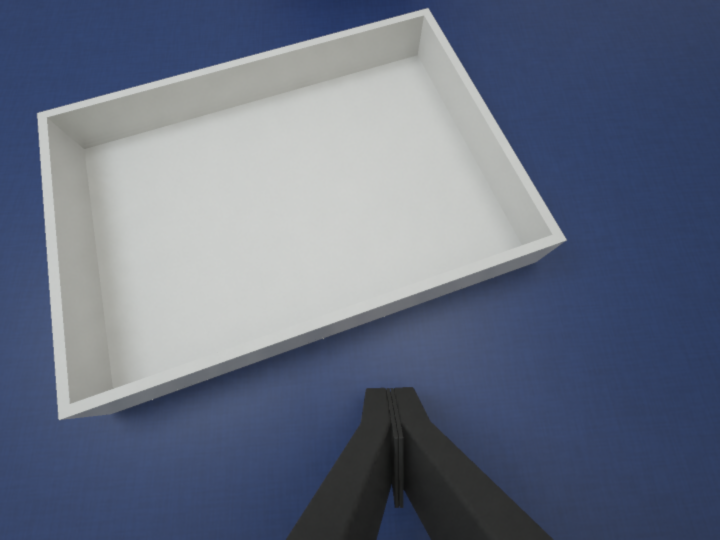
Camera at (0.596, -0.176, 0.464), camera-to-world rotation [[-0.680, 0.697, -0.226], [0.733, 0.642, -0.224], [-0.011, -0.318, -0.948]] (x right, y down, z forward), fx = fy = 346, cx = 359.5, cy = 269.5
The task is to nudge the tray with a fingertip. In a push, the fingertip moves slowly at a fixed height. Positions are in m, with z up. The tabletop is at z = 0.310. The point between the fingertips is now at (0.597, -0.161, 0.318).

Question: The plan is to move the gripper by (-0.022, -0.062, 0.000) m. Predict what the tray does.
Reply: It slides along with almost no turn.
